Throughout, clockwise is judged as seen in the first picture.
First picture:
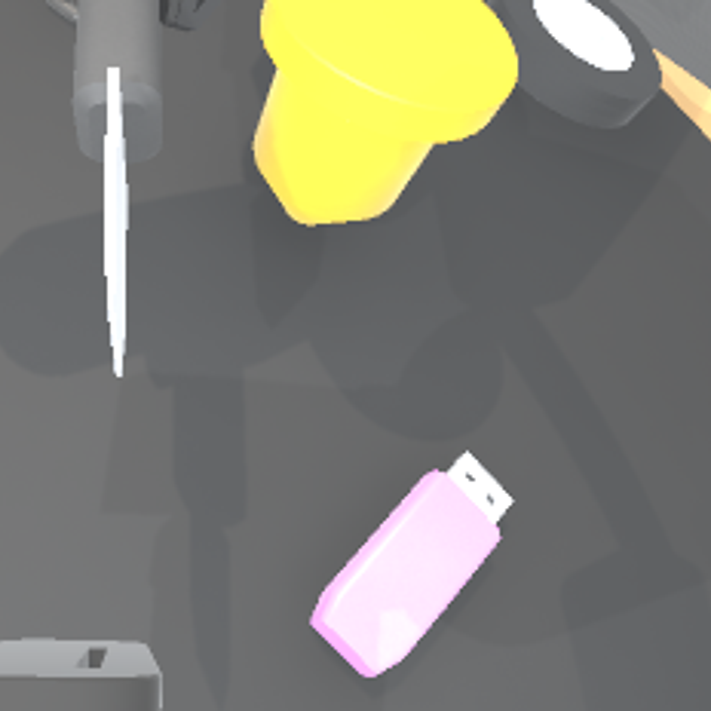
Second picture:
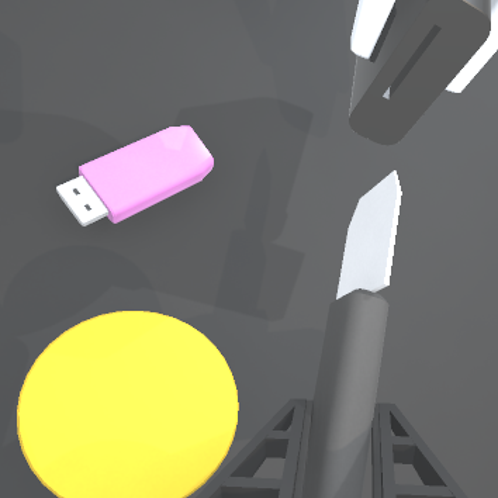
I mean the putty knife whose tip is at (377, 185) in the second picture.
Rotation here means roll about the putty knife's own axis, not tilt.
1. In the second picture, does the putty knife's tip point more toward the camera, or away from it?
away
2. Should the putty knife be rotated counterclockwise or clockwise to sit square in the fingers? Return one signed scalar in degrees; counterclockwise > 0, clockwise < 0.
-27
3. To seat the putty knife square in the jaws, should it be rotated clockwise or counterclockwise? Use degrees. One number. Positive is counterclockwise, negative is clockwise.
-27
